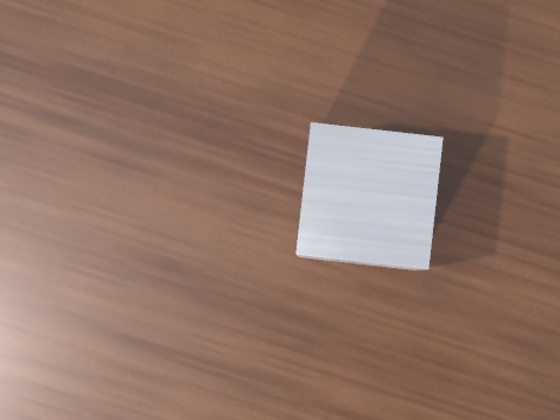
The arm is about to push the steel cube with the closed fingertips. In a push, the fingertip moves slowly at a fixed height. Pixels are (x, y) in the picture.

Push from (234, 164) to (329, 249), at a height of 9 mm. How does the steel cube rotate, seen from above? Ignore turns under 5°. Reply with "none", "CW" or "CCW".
CCW
